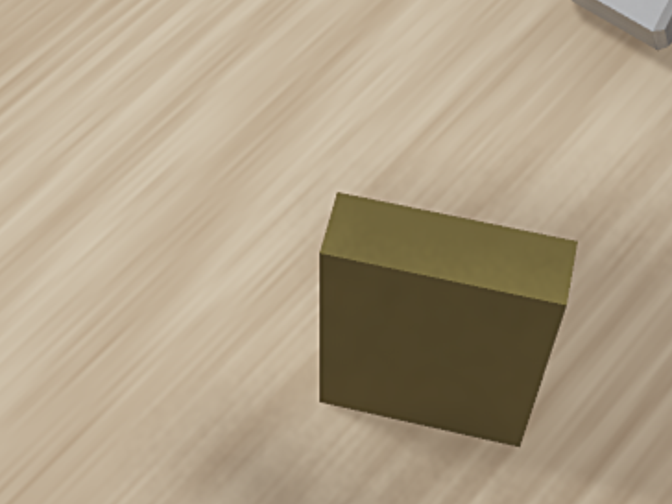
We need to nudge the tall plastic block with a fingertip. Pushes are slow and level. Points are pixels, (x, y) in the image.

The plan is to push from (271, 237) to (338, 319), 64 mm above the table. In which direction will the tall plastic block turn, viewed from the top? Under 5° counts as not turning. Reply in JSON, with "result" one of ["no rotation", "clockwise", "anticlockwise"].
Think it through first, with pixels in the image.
In the image, it goes mostly down.
The center of mass is at (435, 329). Projected to the push's height, it's at (440, 301).
The push's line passes left of the center of mass.
Pushing down, left of the center of mass, turns it counterclockwise.
Answer: {"result": "anticlockwise"}
